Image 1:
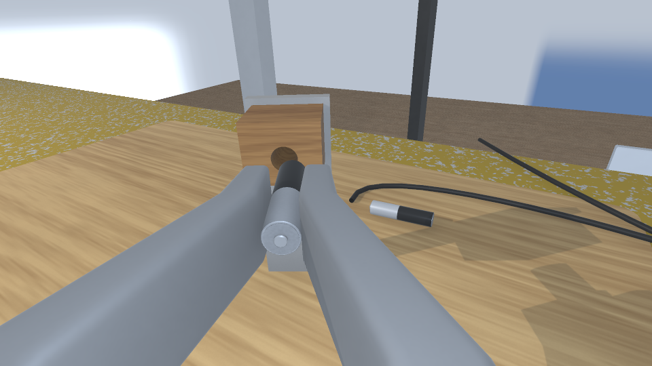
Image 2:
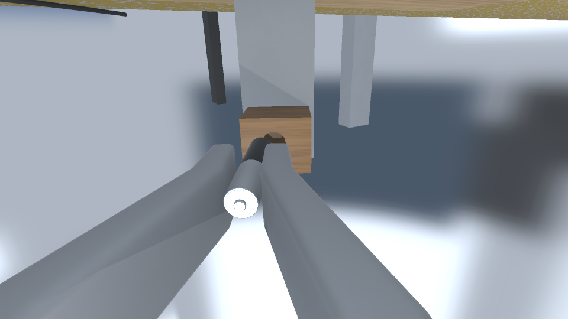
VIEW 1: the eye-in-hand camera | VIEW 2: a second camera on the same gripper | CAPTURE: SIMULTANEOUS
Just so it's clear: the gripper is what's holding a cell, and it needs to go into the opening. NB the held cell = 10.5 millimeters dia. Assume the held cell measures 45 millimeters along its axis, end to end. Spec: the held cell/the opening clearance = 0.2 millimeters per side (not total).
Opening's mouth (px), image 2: (273, 143)
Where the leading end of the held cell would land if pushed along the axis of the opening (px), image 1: (295, 161)
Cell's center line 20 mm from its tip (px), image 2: (254, 168)
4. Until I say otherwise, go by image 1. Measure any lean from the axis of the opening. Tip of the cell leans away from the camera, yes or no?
Yes
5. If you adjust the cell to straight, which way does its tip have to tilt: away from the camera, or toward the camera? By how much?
Toward the camera, 3 degrees
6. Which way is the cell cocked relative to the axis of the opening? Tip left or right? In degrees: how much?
2° left
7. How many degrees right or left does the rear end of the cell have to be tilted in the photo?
2° left.
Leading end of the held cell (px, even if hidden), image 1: (292, 172)
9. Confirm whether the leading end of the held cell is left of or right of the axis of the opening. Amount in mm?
4.6 mm right
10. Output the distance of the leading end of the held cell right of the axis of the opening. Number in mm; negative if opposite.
+4.6
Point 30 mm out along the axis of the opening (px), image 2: (269, 168)
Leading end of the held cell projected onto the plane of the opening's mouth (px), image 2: (264, 141)
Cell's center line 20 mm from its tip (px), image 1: (288, 196)
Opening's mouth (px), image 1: (284, 159)
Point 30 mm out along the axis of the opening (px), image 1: (271, 196)
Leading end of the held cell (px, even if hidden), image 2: (261, 148)
